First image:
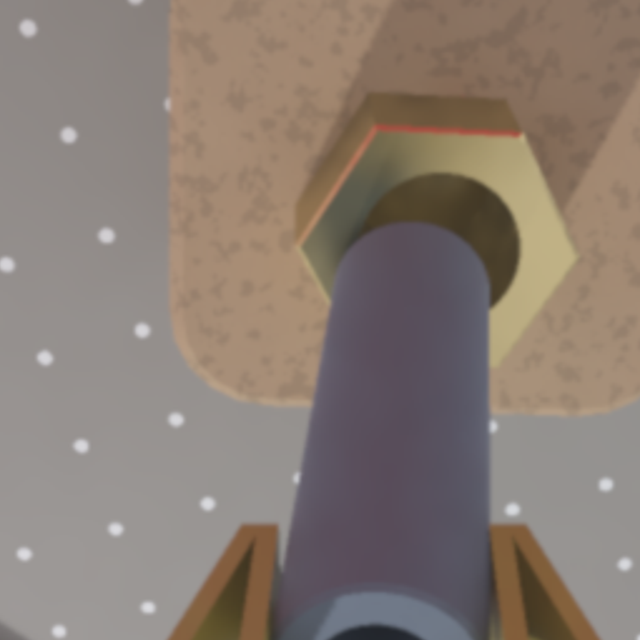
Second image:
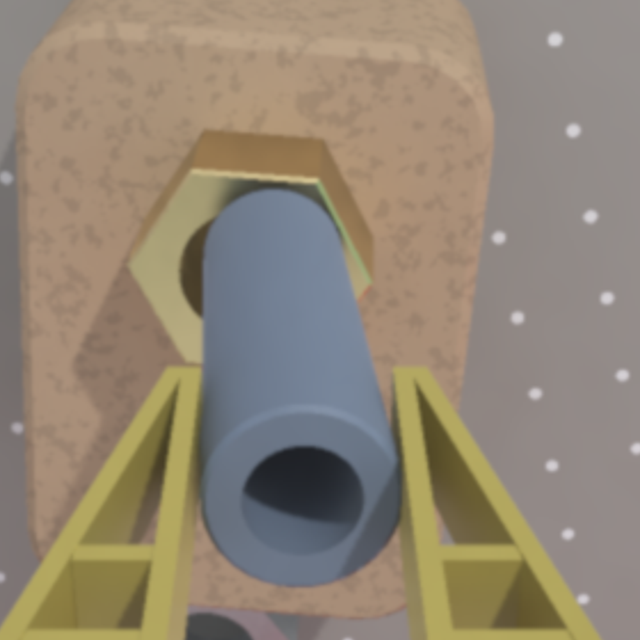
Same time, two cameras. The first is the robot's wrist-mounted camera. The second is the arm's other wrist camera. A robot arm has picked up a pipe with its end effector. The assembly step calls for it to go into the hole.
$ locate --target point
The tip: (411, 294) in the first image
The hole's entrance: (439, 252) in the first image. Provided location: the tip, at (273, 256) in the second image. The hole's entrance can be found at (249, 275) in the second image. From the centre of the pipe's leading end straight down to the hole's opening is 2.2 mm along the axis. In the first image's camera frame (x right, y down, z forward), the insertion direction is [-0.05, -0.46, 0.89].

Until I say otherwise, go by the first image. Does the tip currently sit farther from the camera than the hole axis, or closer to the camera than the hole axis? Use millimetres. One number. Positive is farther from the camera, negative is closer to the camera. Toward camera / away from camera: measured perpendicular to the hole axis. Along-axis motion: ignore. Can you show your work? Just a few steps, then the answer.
The first image: tip at (411, 294), hole at (439, 252)
The second image: tip at (273, 256), hole at (249, 275)
Let g be the gap along the axis, d the offset away from the first image's camera, and s the offset to the right in the first image
s ≈ -3.6 mm
In the first image it looks 3.3 mm out along the axis: 0.33 g + 0.94 d + 0.03 s = 3.3
In the second image it looks -2.7 mm out along the axis: 0.43 g - 0.83 d + 0.36 s = -2.7
Solving: g = 2.2 mm, d = 2.8 mm
So: +2.8

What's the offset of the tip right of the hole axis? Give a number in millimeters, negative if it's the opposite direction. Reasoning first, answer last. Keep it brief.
Tip at (411, 294), hole at (439, 252)
Gap along the axis ≈ 2.2 mm
Pushed straight in, it lands at (409, 286)
Its miss has a component of 36.1 px left
Scale that way ≈ 10.01 px/mm
Offset = 36.1 / 10.01 = 3.6 mm
So: -3.6

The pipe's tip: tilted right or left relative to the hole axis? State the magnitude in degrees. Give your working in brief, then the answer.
Tip at (411, 294)
50 mm back along its center line: (384, 597)
If it were straight, that would be at (459, 536)
The difference has a component of 87.1 px left
At about 13.81 px/mm, that's 87.1 / 13.81 = 6.3 mm
Its back end leans asin(6.3 / 50) = 7° that way, so its tip points right
So: 7° right

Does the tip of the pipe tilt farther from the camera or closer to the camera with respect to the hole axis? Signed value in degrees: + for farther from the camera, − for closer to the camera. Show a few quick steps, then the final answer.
If it were straight, the pipe would be seen about 21° from end-on
It's seen about 26° from end-on
Its back end leans 26 - 21 = 5° farther from the camera, so its tip points closer to the camera
So: -5
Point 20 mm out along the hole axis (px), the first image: (458, 325)
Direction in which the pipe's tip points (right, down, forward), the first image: [0.05, -0.55, 0.83]
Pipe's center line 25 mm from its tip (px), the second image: (282, 336)
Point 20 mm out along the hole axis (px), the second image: (233, 357)
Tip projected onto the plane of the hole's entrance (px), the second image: (274, 248)
